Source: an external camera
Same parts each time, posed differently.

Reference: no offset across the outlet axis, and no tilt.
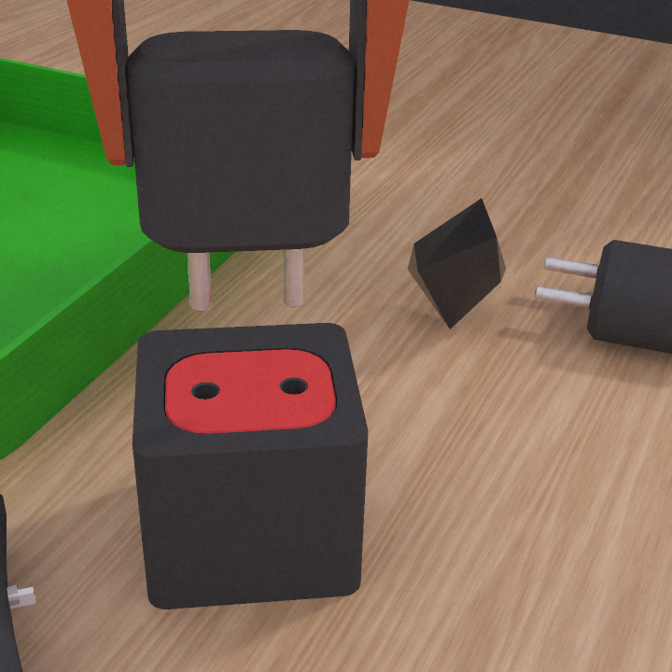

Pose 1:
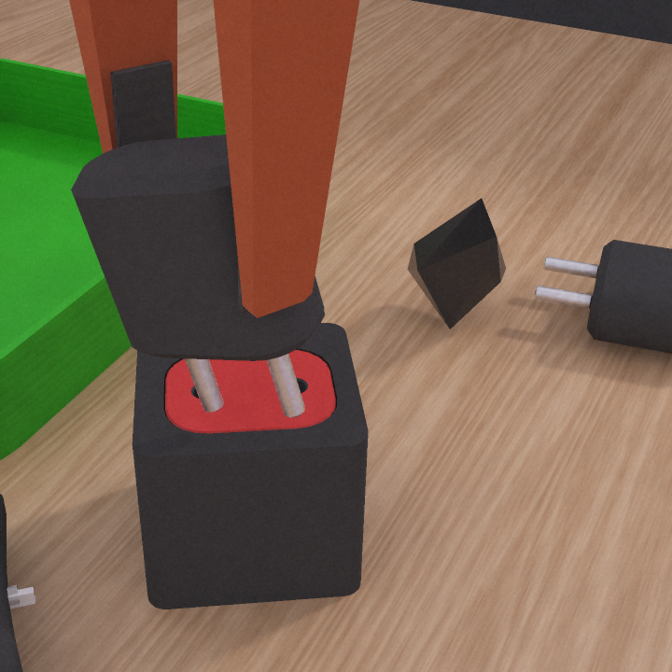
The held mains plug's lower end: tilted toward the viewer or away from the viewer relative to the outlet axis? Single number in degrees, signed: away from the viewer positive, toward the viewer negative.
-6
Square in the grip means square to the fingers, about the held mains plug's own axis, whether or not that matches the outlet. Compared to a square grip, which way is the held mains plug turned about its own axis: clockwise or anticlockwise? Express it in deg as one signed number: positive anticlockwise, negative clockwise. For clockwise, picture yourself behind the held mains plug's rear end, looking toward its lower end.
29
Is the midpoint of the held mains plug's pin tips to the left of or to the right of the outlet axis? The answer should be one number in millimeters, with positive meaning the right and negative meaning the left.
0.7
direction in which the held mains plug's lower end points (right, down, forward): [0.24, 0.85, 0.47]
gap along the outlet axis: 7.9 mm

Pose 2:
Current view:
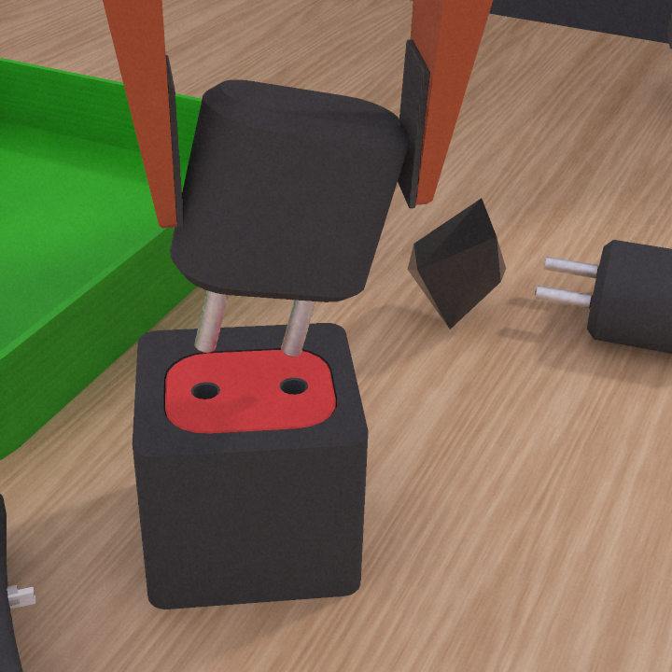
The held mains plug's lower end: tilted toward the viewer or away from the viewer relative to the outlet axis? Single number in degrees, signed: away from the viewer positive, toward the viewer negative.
-4
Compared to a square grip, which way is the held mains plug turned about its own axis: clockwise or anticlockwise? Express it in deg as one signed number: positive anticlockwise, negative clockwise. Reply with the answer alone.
7
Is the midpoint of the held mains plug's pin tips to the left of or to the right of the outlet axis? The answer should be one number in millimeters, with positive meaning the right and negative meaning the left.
-0.2
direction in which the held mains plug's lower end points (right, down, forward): [-0.26, 0.85, 0.46]
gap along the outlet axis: 11.1 mm

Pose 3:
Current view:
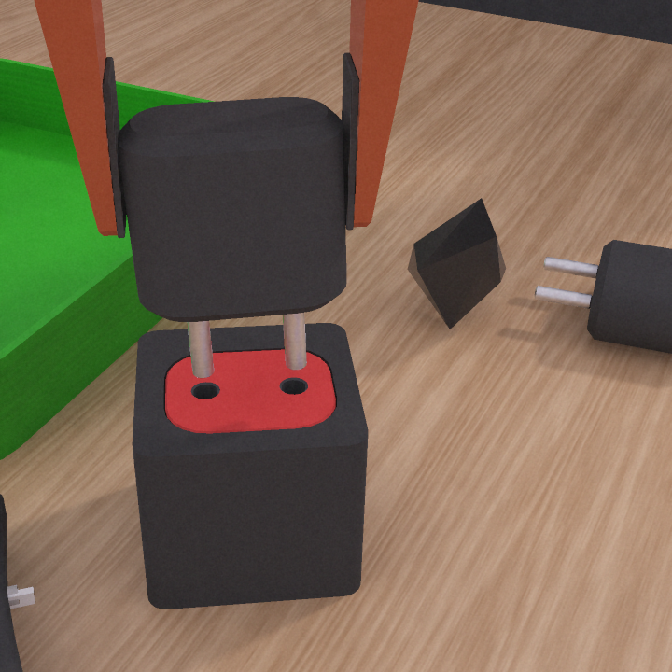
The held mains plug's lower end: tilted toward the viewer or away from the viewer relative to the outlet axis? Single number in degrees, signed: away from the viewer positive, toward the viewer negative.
-2
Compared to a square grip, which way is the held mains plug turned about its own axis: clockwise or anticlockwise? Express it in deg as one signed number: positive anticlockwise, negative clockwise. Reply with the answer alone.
0
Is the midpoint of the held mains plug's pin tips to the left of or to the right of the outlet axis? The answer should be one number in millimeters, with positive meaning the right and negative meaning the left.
0.2
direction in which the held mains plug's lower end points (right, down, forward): [0.03, 0.85, 0.52]
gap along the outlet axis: 10.2 mm

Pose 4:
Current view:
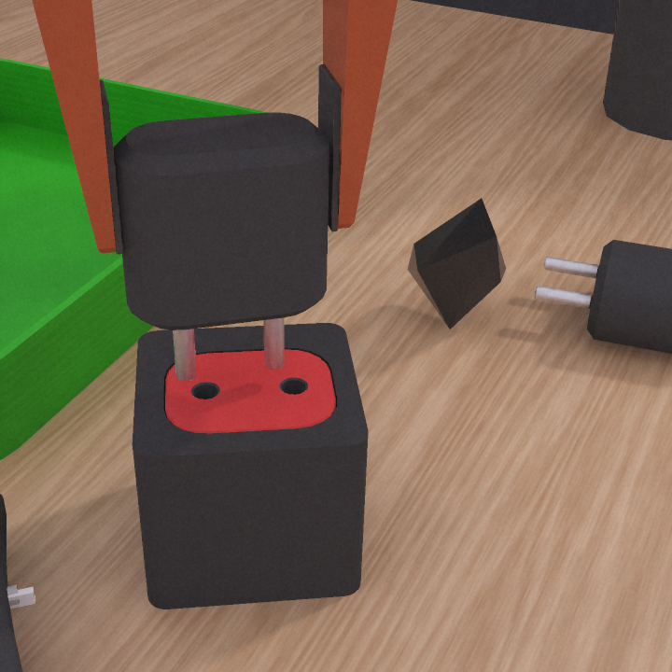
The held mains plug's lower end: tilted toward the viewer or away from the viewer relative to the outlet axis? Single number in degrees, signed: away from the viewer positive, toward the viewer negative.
0
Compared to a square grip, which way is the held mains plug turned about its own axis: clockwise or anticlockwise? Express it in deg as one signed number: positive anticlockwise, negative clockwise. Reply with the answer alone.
0
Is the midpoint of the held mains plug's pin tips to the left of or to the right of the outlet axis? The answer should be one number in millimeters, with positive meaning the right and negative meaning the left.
-4.0
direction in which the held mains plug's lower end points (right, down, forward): [-0.02, 0.83, 0.55]
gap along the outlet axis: 4.1 mm

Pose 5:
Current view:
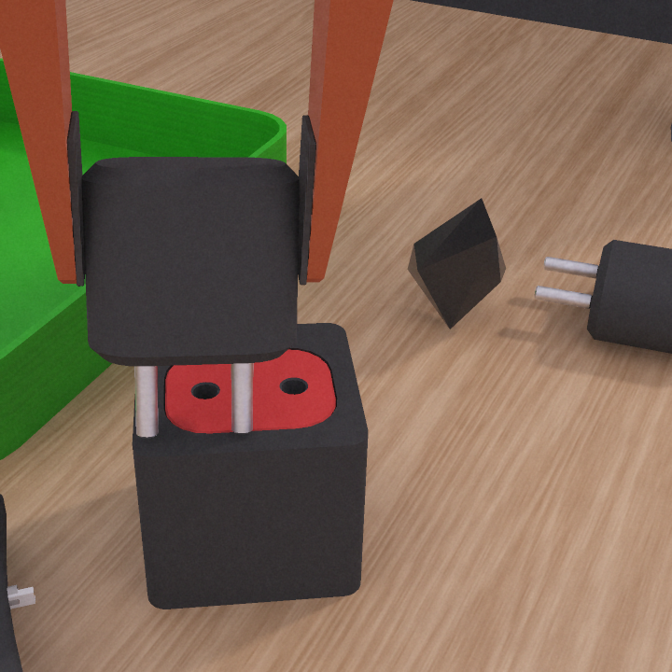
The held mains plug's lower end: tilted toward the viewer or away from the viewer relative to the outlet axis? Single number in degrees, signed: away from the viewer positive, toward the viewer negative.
-17
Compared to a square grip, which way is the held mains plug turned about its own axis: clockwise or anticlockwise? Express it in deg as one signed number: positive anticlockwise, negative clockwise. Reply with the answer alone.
1
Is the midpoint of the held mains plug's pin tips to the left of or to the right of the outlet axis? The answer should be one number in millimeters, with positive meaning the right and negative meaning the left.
-11.7
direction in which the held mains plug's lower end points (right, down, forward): [-0.03, 0.96, 0.28]
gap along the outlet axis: 1.1 mm
